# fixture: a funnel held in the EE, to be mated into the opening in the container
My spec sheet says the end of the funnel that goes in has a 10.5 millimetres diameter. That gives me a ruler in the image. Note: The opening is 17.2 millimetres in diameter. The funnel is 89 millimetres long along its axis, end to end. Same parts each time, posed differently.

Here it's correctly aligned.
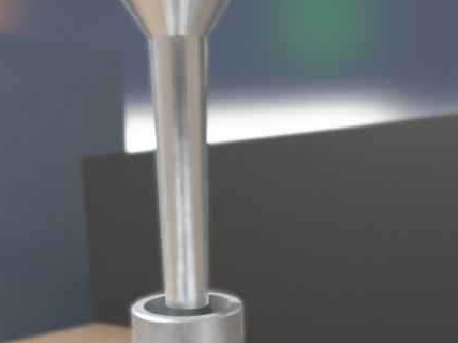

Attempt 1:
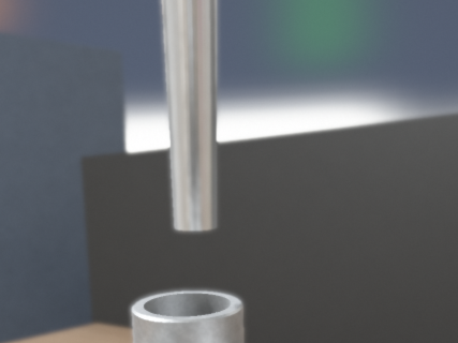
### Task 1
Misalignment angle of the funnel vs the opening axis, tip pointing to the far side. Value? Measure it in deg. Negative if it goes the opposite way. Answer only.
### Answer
0

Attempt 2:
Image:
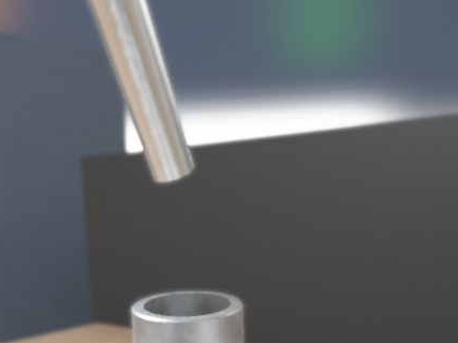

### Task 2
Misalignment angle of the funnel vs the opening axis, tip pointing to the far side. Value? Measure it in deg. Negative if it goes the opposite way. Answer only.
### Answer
14

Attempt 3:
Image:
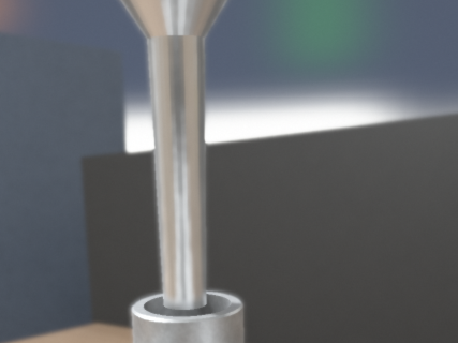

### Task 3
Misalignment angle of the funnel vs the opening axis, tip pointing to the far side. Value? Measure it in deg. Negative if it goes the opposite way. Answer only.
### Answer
0

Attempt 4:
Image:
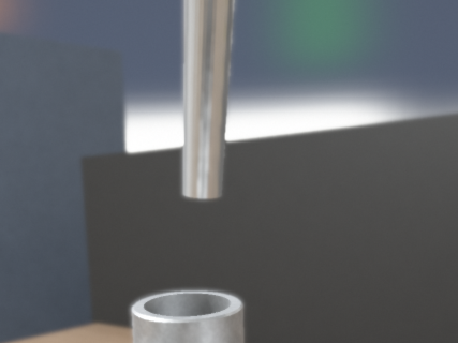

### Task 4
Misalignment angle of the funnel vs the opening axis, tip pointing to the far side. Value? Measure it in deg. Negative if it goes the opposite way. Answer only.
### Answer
5

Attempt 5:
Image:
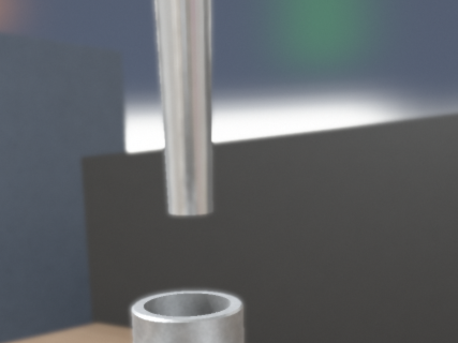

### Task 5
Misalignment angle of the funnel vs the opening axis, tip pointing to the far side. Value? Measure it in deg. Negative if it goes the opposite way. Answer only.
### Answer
0

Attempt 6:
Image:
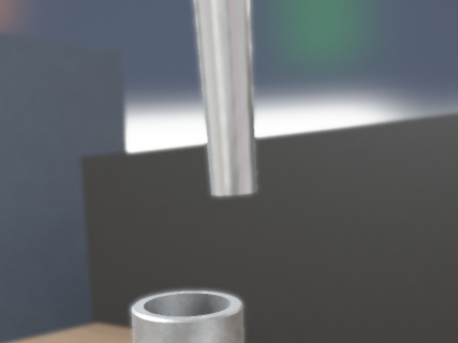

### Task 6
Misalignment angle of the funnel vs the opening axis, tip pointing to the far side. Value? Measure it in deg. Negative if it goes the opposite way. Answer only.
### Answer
-2

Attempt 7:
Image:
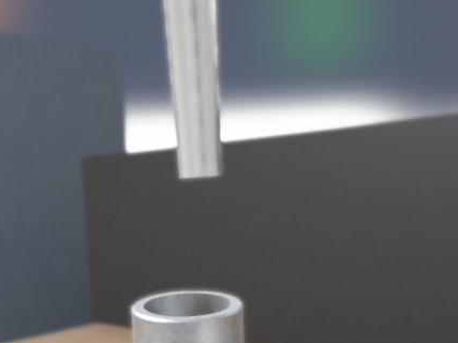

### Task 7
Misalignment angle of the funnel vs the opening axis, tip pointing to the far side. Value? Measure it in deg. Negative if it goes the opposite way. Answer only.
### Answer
-5
